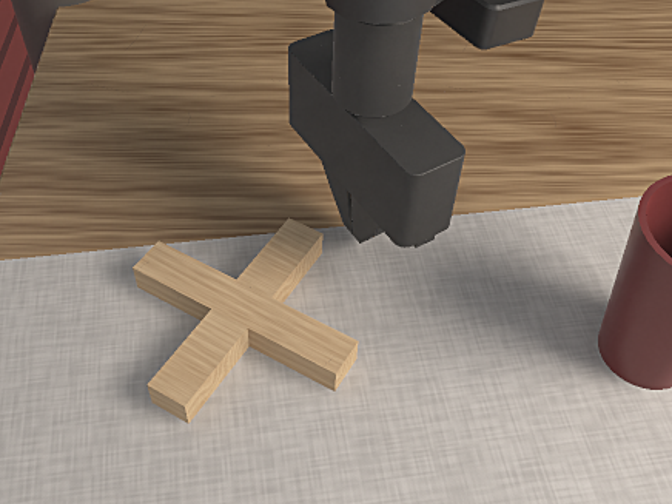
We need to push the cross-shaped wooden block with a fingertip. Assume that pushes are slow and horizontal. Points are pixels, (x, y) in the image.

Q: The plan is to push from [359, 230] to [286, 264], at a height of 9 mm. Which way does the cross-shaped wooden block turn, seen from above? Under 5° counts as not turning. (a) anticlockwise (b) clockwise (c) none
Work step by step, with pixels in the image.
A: In the image, it goes mostly left.
The center of mass is at [242, 312].
The push's line passes above the center of mass.
Pushing left, above the center of mass, turns it counterclockwise.
Answer: a
